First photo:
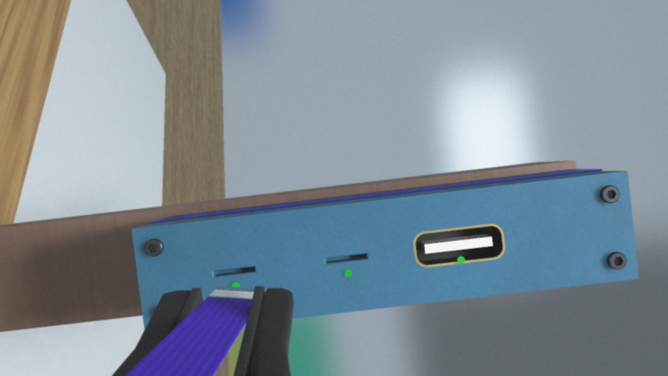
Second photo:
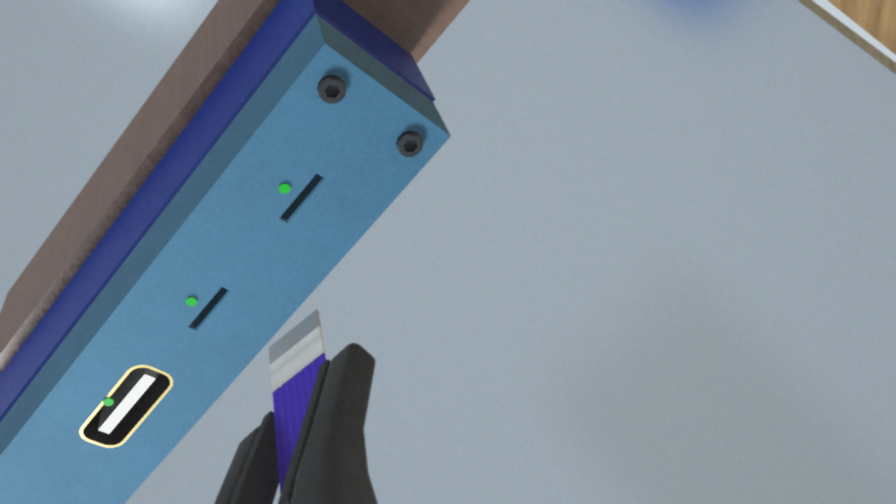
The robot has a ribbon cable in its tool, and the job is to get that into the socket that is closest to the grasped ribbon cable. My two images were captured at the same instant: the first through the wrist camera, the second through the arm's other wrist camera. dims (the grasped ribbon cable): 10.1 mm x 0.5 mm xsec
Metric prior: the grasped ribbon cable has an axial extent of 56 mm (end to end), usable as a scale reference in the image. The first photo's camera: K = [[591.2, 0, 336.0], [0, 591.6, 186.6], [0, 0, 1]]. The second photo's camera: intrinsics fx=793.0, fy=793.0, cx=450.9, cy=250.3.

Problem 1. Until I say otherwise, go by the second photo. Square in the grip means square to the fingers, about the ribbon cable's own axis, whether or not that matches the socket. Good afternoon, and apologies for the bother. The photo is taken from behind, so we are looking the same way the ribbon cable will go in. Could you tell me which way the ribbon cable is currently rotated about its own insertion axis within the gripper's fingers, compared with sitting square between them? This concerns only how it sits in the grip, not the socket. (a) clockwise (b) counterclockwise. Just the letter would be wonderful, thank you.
a
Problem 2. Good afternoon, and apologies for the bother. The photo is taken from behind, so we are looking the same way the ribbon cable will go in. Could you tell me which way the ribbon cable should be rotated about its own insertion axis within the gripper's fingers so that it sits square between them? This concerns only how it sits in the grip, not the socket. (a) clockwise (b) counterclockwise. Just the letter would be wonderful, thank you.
b
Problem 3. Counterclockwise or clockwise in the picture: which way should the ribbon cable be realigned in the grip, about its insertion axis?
counterclockwise
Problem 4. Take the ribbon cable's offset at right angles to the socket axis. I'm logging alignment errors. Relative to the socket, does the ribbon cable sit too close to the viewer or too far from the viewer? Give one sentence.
It sits too far from the viewer.
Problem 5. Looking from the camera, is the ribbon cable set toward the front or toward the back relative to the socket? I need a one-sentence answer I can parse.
It is set toward the back.
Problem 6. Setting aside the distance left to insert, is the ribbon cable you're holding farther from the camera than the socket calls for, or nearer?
Farther
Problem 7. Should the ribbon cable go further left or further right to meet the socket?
right
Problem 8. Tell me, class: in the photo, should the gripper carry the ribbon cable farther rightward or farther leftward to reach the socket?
It should carry it farther rightward.
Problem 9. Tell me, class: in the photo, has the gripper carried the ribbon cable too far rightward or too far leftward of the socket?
It has carried it too far leftward.
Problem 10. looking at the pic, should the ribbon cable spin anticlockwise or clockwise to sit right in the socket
anticlockwise
